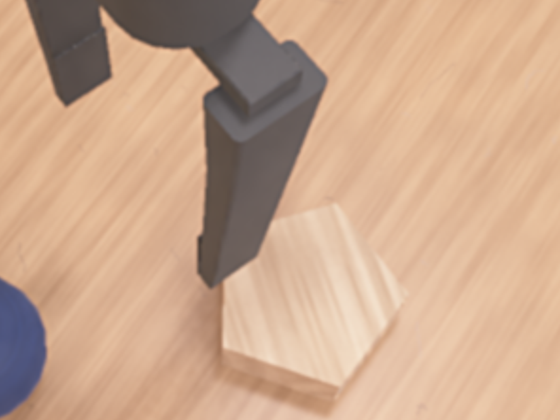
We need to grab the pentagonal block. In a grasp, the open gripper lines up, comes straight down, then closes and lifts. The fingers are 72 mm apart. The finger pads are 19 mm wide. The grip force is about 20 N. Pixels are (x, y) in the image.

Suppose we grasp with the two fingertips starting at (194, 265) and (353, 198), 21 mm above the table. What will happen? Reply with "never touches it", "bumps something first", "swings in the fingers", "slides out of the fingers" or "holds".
holds
